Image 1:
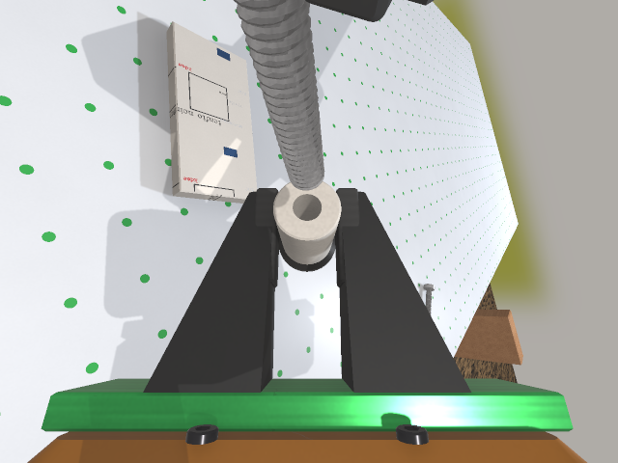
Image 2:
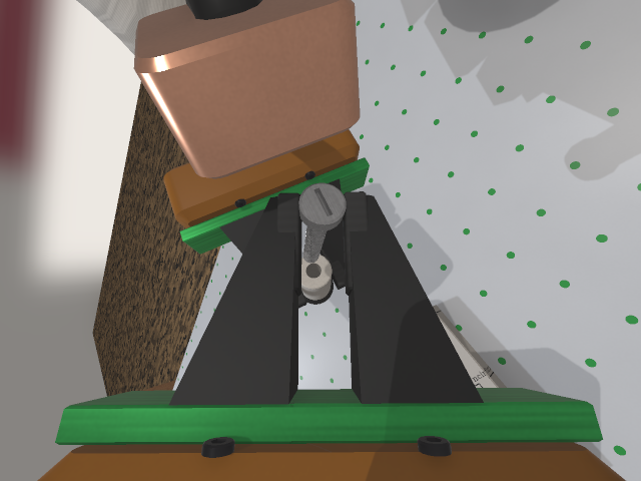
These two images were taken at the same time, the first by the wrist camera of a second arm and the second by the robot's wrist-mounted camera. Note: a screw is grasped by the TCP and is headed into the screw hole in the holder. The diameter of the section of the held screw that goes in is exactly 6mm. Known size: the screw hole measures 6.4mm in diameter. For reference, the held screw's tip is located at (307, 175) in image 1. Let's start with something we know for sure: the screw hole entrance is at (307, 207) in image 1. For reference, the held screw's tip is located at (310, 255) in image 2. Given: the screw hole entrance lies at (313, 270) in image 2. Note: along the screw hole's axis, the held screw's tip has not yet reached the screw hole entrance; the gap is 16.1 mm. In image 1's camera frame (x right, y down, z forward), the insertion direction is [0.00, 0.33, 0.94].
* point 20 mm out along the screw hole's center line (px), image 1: (307, 155)
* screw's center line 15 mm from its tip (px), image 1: (292, 105)
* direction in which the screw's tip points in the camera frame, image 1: [0.11, 0.37, 0.92]
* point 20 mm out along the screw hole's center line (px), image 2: (311, 255)
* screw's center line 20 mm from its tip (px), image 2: (315, 234)
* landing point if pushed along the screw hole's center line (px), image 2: (312, 267)
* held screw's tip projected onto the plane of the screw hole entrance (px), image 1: (307, 212)

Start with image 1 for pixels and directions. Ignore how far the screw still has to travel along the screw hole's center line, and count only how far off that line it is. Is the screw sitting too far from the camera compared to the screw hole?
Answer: No

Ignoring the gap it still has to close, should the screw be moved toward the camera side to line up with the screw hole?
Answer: No

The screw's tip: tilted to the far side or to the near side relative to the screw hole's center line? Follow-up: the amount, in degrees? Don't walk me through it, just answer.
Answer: near side, 3 deg

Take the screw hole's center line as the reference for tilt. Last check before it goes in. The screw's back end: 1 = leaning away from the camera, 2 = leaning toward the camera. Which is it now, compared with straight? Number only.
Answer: 1

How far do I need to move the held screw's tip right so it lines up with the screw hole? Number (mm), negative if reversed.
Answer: 0.0

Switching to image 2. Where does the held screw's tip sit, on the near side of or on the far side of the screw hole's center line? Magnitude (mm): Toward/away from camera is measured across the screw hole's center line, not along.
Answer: far side, 1.2 mm
